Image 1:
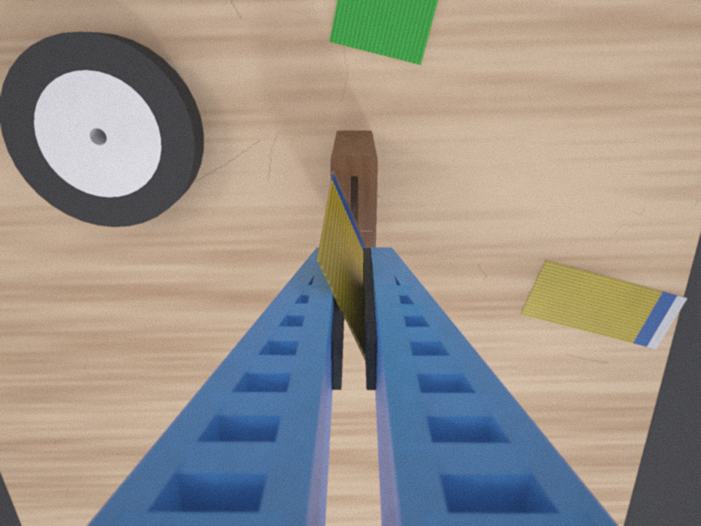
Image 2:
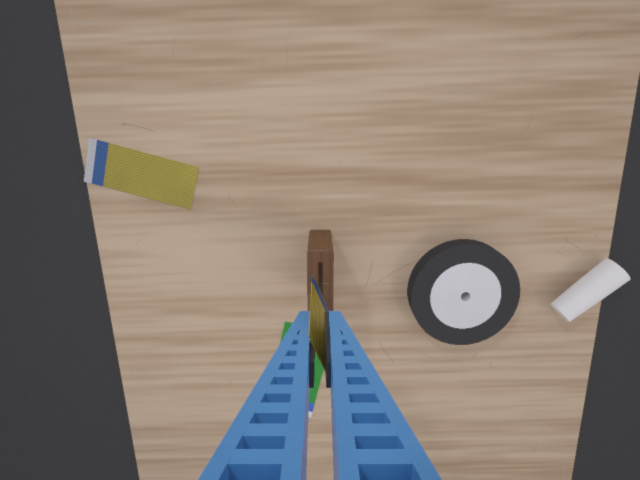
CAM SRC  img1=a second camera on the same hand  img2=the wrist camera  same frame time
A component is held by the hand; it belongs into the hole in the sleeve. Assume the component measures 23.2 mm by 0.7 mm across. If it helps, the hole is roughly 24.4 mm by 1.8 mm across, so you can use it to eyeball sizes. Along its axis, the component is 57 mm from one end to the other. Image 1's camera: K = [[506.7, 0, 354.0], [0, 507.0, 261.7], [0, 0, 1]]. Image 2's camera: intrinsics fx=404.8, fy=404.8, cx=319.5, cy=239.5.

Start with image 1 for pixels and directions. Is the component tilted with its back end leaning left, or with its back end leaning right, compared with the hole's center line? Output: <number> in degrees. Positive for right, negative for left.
0.0
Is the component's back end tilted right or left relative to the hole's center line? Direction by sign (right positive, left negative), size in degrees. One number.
0.0
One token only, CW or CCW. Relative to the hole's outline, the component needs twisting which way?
CW
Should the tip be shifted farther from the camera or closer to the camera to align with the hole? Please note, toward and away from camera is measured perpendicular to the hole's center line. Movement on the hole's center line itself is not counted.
Farther
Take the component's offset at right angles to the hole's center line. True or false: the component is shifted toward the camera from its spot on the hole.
True
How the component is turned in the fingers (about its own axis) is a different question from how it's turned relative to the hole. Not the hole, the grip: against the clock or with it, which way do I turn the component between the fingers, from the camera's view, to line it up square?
with
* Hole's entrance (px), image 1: [353, 222]
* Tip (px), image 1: [350, 211]
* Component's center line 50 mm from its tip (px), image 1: [348, 302]
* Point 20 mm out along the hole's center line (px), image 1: [353, 250]
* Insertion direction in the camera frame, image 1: [0.00, -0.40, 0.92]
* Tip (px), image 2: [322, 296]
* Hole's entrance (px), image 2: [320, 288]
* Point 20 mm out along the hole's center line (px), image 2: [320, 306]
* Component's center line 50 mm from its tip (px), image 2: [322, 355]
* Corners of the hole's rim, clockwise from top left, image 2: [318, 262], [322, 262], [322, 312], [318, 312]
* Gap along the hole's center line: 1 mm
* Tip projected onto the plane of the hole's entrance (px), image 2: [322, 294]
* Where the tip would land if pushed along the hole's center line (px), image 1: [350, 210]
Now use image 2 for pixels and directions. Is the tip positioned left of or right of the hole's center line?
Right
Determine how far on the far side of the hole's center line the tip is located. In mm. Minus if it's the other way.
3
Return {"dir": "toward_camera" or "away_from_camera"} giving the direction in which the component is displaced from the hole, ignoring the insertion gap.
{"dir": "away_from_camera"}
